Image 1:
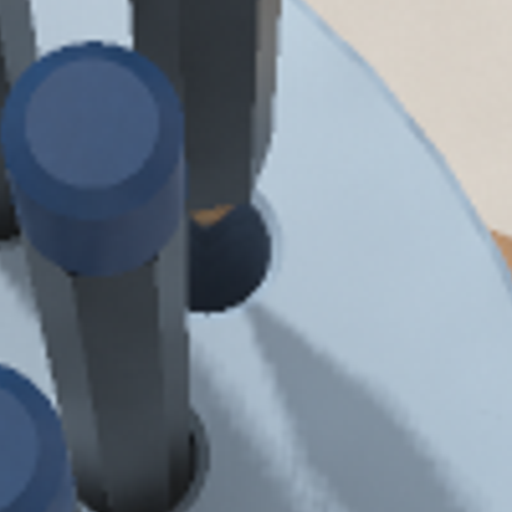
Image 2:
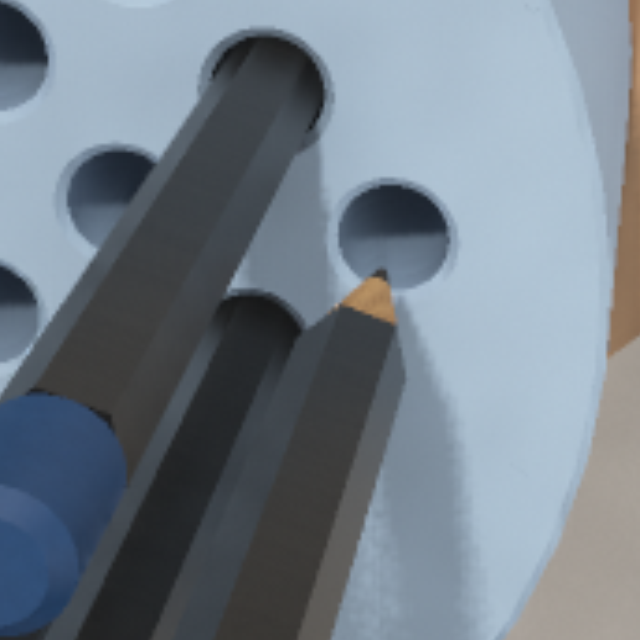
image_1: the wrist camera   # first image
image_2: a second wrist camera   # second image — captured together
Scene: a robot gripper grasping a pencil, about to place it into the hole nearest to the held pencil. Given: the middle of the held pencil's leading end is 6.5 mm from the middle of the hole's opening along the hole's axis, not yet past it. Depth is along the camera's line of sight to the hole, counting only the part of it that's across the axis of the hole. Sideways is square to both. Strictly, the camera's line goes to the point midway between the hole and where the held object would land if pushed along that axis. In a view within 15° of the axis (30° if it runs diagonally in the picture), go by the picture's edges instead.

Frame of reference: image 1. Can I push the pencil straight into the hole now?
Yes. It's lined up and straight, so slide it straight in.
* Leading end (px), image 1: (206, 221)
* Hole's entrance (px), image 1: (206, 246)
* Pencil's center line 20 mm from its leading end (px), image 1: (206, 133)
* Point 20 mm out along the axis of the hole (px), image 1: (206, 162)
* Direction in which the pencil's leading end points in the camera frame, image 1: [0.00, 0.31, 0.95]
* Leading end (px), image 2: (381, 272)
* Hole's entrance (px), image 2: (392, 241)
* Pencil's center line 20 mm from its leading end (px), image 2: (343, 382)
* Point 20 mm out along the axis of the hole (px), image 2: (357, 342)
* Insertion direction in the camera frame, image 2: [0.00, -0.40, 0.92]
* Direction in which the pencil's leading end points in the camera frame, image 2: [0.00, -0.40, 0.91]
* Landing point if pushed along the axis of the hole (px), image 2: (392, 242)
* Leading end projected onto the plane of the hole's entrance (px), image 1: (206, 247)
